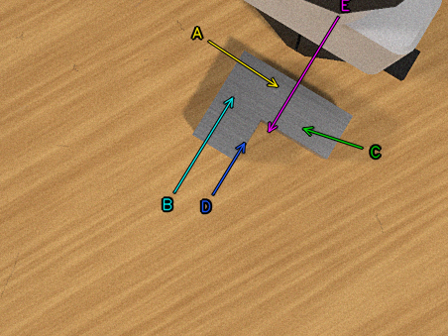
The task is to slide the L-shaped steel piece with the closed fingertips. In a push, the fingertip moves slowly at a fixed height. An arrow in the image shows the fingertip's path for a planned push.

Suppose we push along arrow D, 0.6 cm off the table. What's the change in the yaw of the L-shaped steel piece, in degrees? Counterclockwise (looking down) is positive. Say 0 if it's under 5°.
0

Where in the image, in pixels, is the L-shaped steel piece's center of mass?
(268, 112)

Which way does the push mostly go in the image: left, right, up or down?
up

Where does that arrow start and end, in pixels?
From (213, 194) to (244, 143)
